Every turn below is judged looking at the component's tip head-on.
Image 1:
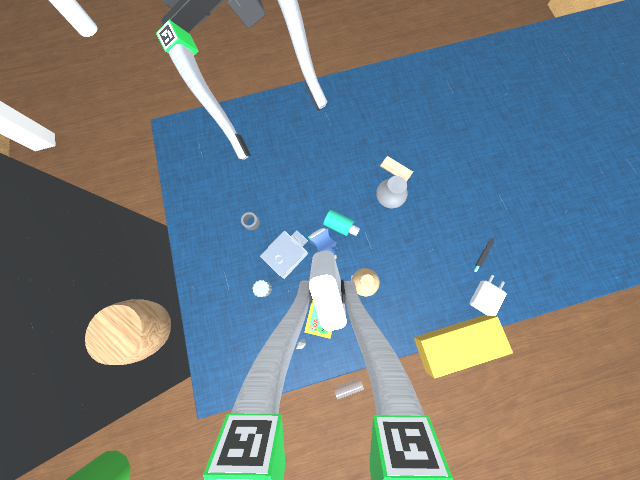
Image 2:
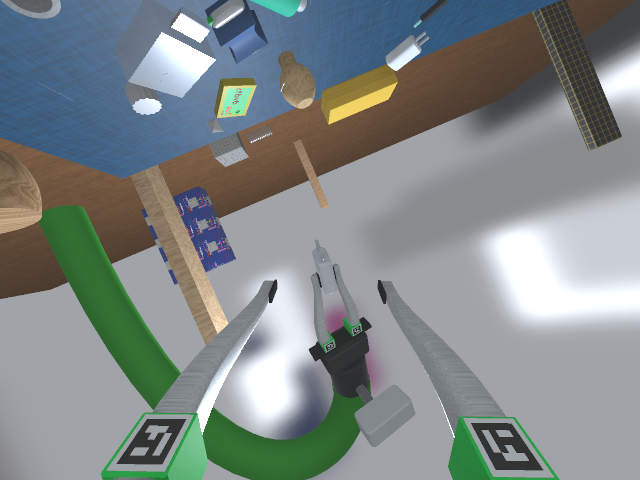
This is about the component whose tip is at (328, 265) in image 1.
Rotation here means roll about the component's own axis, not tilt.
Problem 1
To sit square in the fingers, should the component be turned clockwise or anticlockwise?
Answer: anticlockwise

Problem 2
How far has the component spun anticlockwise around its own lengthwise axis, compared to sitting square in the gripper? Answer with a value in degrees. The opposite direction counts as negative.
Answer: -14.3
